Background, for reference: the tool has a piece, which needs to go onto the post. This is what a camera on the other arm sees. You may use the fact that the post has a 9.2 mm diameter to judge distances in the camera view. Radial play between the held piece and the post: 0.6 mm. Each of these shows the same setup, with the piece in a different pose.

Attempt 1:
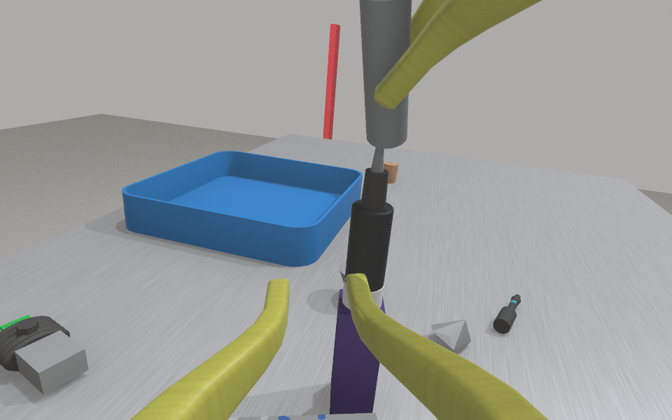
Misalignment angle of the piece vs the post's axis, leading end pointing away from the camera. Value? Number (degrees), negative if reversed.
25
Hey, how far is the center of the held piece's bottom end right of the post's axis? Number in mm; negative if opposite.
2.0
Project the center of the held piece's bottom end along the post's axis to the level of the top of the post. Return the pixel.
[385, 146]
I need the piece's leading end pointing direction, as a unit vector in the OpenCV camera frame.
[0.09, 0.70, 0.71]

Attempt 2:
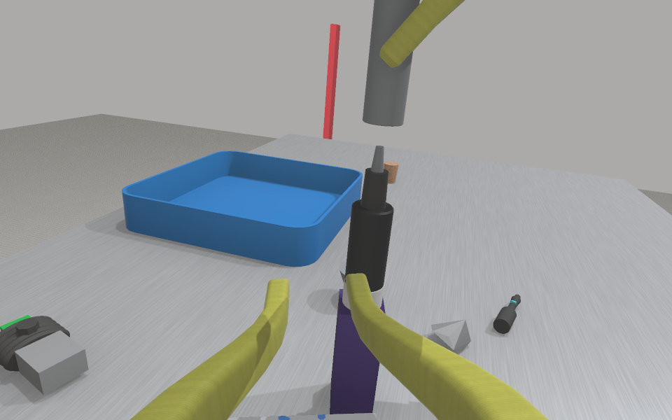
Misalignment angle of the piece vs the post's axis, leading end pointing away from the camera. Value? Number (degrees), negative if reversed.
0
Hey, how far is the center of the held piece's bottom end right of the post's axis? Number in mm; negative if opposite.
0.0
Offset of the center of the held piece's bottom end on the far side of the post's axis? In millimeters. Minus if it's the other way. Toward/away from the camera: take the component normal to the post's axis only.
0.0
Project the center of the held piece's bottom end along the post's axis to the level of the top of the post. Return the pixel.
[379, 146]
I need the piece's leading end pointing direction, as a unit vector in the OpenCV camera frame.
[-0.08, 0.93, 0.36]
